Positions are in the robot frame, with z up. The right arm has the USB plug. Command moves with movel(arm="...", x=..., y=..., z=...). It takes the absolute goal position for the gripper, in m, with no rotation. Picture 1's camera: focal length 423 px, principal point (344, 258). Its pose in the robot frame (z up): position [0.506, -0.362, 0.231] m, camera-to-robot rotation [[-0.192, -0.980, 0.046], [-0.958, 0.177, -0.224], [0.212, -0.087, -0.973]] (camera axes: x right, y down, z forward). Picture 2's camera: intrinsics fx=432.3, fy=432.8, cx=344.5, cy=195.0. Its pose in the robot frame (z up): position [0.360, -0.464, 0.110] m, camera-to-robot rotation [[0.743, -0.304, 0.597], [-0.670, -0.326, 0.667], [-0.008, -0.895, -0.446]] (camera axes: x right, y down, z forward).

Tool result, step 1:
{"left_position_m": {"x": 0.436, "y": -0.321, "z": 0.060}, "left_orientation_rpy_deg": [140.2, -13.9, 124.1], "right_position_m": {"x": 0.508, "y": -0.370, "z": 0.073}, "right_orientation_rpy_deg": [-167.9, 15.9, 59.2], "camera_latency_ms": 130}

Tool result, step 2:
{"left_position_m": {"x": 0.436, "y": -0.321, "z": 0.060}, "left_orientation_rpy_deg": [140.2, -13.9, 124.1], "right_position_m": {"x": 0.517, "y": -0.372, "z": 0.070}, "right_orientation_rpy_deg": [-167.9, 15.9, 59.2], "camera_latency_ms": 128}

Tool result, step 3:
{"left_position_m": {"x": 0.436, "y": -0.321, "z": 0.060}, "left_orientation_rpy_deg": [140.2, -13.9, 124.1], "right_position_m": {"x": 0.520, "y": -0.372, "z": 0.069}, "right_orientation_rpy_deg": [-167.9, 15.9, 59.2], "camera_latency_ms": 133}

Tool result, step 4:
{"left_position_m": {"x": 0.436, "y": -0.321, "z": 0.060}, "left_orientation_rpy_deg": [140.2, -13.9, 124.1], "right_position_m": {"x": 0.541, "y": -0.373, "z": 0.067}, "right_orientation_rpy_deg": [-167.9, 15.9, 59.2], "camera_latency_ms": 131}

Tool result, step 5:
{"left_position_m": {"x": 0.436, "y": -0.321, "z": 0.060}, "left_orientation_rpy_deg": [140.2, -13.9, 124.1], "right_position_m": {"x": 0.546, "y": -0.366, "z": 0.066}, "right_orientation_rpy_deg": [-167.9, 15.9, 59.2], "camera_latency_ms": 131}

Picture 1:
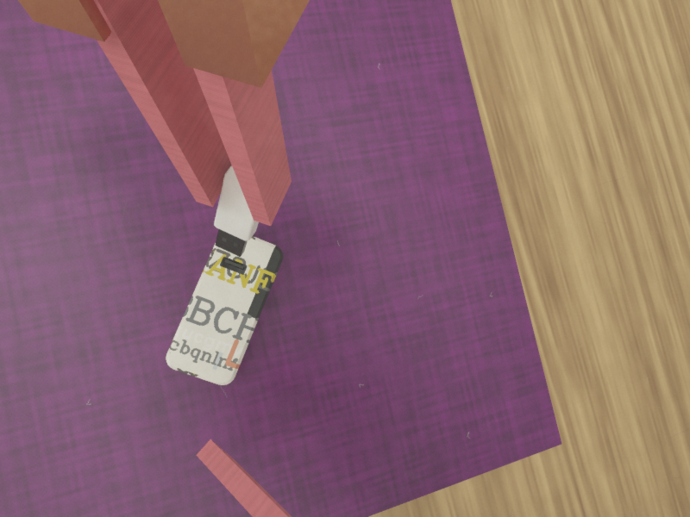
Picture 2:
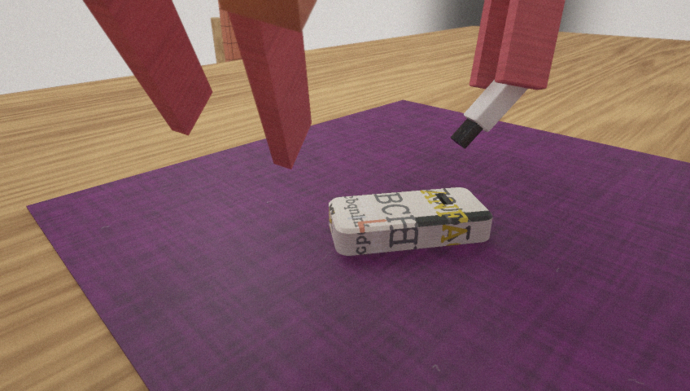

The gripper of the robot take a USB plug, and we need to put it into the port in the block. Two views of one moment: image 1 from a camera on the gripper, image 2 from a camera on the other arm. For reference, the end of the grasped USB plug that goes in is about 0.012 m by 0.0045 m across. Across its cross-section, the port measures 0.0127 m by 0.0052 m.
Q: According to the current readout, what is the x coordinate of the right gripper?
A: 0.546
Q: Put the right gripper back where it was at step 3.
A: movel(arm="right", x=0.520, y=-0.372, z=0.069)
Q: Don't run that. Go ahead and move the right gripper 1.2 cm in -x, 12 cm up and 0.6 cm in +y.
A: movel(arm="right", x=0.534, y=-0.360, z=0.186)
